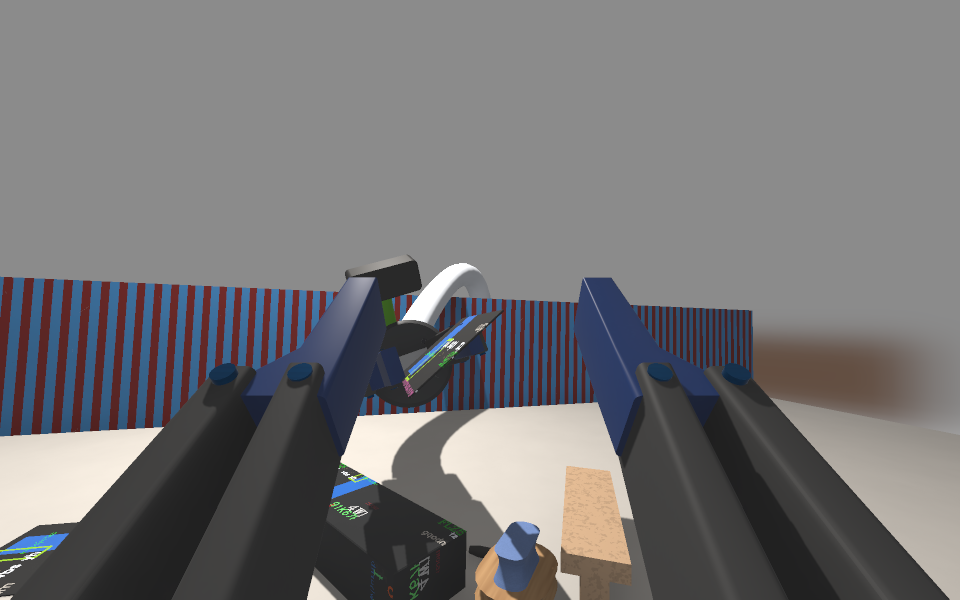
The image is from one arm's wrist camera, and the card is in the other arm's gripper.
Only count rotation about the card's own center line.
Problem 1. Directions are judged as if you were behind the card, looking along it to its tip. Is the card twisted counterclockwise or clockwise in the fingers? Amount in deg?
clockwise, 23 deg
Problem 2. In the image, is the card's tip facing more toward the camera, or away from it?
toward
